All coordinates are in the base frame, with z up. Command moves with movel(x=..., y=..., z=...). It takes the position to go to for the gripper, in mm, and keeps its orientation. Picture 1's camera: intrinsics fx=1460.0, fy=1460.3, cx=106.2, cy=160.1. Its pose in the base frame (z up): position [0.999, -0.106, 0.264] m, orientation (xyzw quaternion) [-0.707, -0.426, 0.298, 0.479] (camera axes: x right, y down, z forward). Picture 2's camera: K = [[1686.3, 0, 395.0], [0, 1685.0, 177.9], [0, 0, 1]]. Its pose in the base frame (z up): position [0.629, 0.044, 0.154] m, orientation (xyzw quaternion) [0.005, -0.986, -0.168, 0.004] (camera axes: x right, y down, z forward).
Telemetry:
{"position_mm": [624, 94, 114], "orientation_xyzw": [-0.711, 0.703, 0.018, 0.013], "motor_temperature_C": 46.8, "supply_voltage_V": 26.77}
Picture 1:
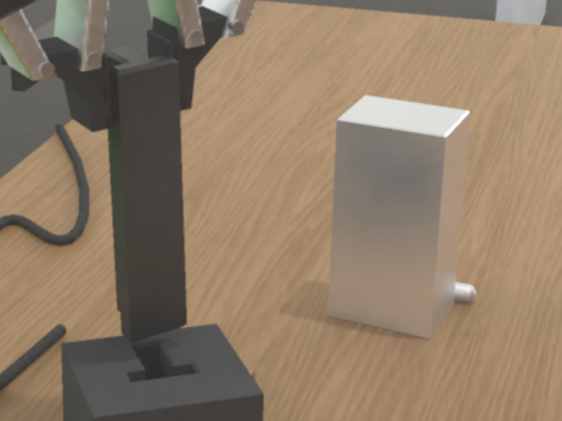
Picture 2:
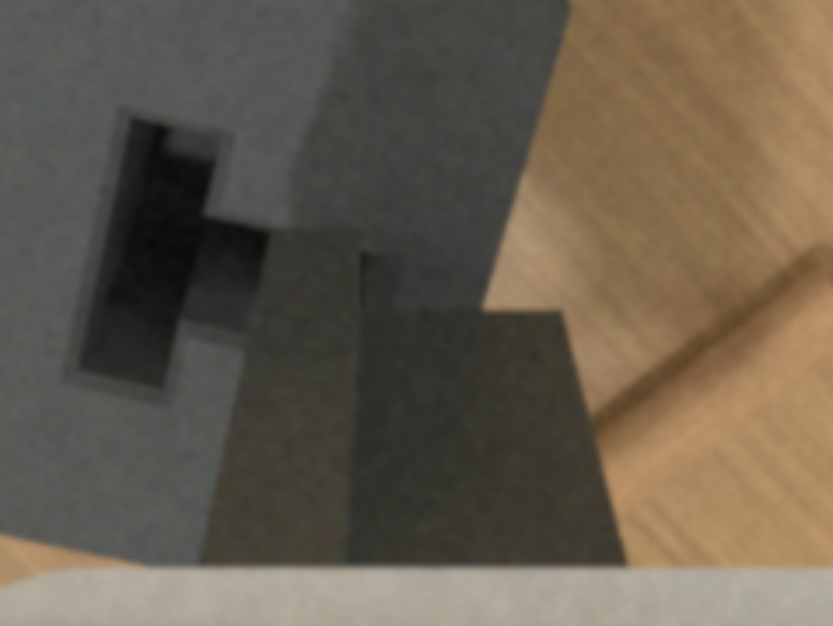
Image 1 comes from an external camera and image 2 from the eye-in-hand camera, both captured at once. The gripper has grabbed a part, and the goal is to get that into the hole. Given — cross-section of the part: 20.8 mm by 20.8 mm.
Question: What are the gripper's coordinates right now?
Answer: [624, 94, 114]

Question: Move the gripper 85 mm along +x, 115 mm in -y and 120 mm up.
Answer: movel(x=709, y=-21, z=234)

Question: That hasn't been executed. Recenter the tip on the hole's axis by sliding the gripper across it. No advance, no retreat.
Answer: movel(x=638, y=91, z=114)
